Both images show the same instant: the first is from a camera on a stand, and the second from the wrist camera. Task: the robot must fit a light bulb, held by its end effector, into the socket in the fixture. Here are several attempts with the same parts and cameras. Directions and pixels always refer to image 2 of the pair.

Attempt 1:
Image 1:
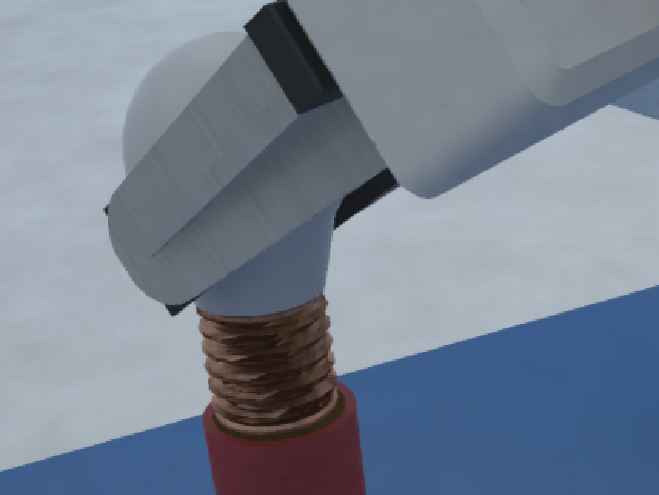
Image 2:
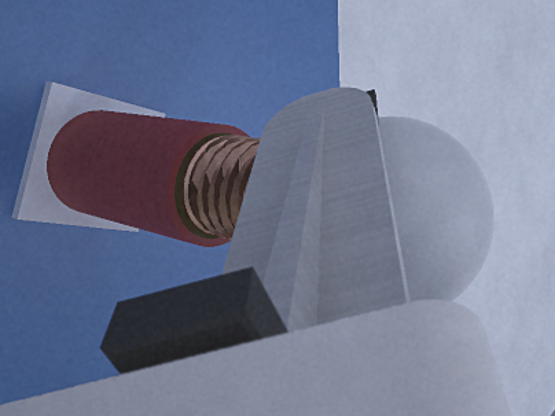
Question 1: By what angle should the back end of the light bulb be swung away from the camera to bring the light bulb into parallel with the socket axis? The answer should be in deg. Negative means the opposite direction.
0
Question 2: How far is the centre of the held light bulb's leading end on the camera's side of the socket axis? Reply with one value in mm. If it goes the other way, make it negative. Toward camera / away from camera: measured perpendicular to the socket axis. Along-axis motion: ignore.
-0.3
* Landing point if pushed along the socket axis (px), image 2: (220, 184)
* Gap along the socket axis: 0.2 mm

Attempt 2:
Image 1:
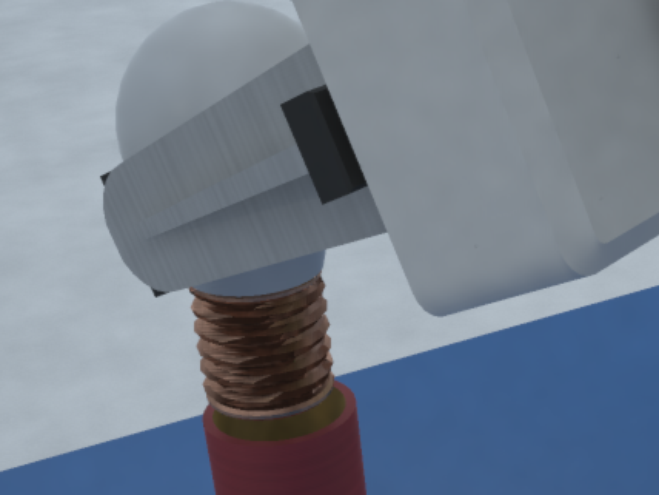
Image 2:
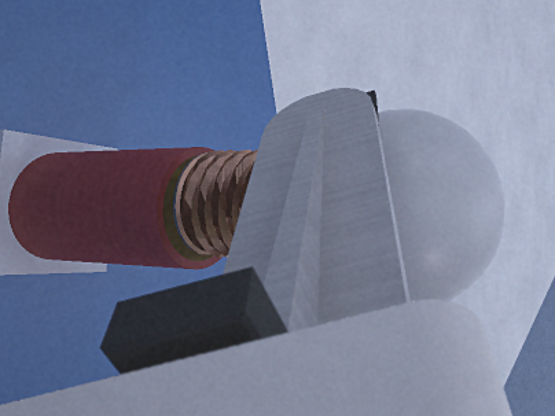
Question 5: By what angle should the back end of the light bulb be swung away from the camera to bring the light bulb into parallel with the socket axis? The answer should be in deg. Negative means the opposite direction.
0
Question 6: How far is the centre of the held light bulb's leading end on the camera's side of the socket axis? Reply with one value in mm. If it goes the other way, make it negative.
5.1
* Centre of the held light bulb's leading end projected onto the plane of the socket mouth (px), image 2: (188, 202)
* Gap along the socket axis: 6.5 mm

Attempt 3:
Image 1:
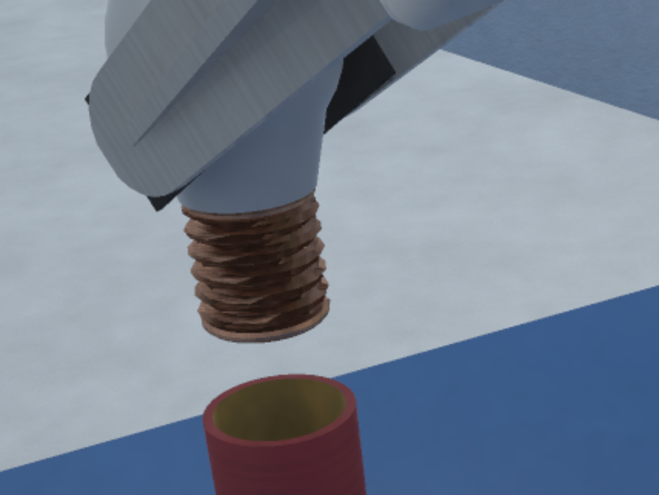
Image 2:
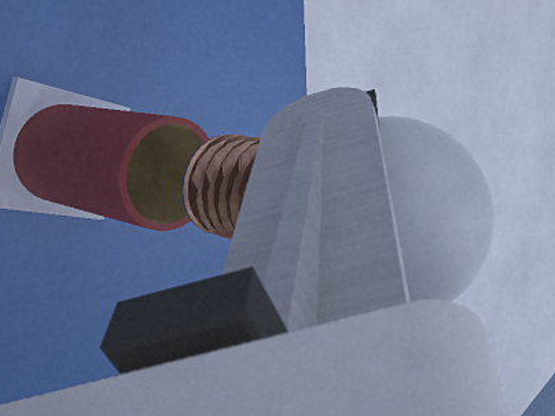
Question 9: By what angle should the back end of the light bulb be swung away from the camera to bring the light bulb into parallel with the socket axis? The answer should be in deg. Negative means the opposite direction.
0
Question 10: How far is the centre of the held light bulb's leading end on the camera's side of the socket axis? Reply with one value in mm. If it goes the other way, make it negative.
0.0
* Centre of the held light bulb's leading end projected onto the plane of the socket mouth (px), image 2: (170, 173)
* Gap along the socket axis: 20.1 mm

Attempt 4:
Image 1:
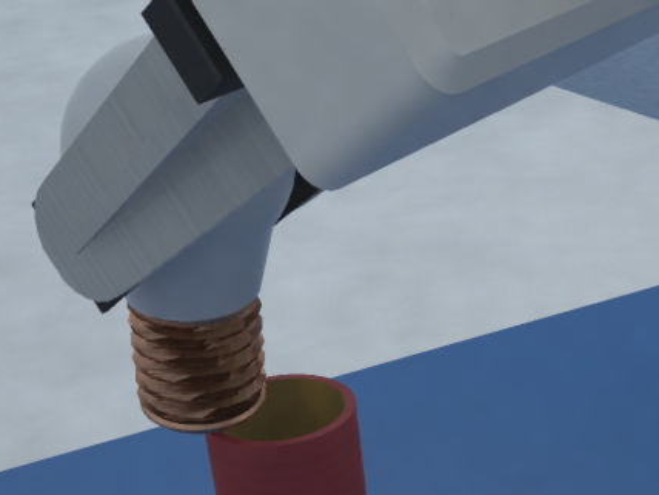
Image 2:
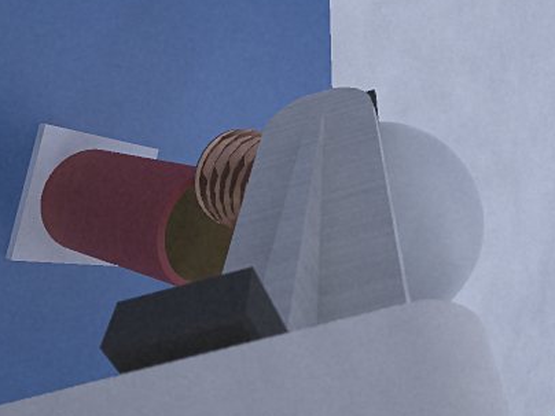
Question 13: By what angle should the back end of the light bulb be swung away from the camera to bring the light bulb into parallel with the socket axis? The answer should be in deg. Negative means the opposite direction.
7
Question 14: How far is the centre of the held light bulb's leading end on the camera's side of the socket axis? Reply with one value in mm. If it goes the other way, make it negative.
-1.6
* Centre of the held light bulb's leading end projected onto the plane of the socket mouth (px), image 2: (228, 174)
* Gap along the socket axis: 2.7 mm
